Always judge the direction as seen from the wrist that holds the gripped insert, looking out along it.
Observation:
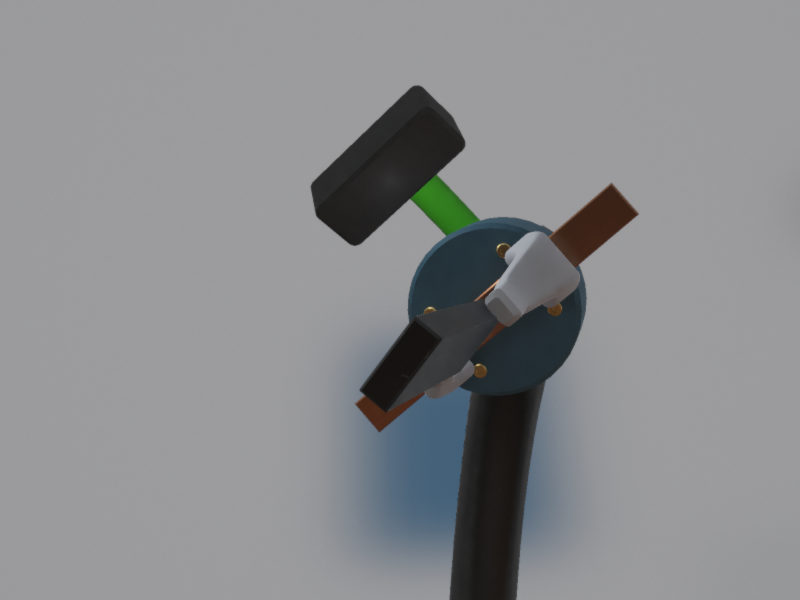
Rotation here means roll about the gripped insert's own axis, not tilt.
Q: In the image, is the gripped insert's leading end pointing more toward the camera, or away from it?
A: toward
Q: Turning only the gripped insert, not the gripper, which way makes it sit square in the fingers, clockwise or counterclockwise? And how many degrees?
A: counterclockwise, 12°
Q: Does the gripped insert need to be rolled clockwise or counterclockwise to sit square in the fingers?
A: counterclockwise
